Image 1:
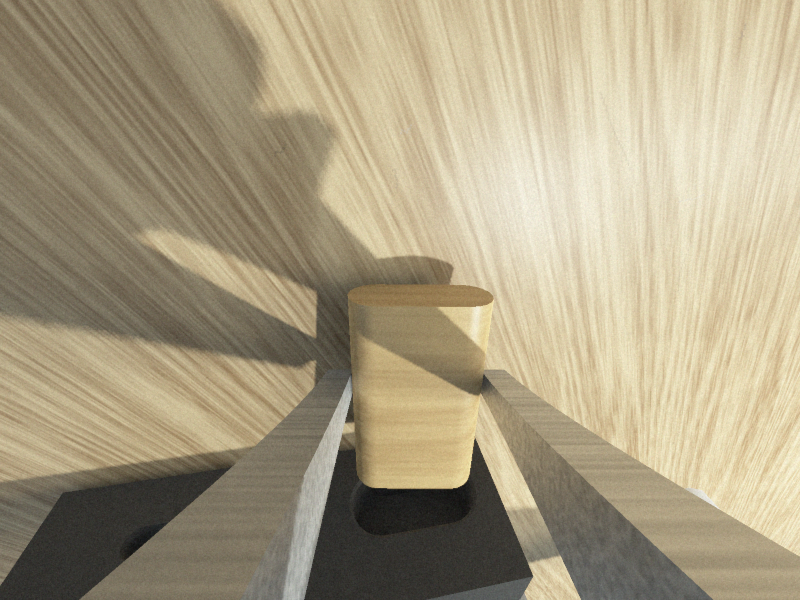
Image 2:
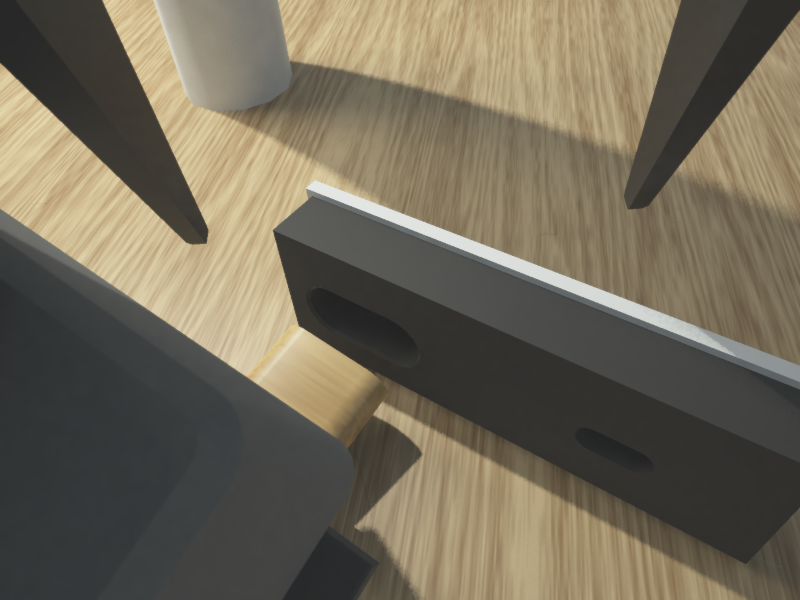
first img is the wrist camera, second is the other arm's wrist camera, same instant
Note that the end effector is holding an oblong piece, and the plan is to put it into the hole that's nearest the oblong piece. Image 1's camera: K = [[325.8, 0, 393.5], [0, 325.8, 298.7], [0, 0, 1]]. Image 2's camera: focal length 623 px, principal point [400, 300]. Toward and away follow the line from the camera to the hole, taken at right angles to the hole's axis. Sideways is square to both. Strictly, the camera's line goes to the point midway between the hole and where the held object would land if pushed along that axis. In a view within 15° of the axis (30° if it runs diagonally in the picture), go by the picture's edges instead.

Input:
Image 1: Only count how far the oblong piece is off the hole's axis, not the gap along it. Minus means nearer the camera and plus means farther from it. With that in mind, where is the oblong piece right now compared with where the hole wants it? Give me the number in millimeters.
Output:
+2.8 mm
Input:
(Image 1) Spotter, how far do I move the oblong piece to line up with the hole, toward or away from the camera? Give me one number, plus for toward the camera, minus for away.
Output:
+2.8 mm
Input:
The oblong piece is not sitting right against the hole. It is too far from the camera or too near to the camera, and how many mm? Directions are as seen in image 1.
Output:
Too far from the camera, by 2.8 mm.
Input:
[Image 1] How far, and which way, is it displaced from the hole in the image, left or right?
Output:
0.8 mm left
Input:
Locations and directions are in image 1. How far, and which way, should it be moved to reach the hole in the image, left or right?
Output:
0.8 mm right
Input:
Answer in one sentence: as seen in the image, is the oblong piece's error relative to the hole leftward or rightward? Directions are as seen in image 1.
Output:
Its error is leftward.
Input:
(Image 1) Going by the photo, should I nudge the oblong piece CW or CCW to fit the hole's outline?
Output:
Nudge it 9.3° CCW.
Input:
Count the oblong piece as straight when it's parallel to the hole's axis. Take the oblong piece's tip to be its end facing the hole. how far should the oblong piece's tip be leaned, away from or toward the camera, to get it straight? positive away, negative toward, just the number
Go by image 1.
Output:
+9.1°
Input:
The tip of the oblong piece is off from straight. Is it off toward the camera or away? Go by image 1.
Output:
toward
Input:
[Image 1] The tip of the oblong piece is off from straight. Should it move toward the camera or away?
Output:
away
